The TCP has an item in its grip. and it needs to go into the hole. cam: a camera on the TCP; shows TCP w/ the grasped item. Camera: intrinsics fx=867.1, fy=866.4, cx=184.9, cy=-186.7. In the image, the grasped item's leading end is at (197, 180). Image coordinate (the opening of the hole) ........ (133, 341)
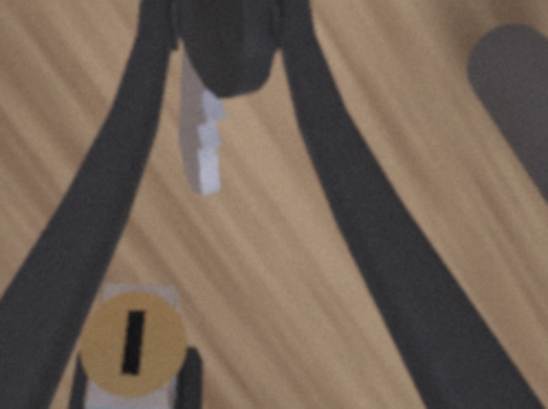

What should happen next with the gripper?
Tilt the item's rear end 3° left, pivoting on its tip. Turn it 23° clockwise, as seen from its rear end. Move the item 9.2 mm left and 1.6 mm closer to the camera. Then guide it straight in.
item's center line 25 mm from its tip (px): (207, 28)
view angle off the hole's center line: 32°
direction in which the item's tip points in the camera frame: [-0.04, 0.88, 0.47]

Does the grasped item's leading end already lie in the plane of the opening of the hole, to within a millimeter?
no
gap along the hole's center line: 29.7 mm
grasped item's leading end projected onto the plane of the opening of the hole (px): (198, 326)
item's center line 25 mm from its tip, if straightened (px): (197, 26)
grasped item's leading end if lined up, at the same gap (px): (124, 195)
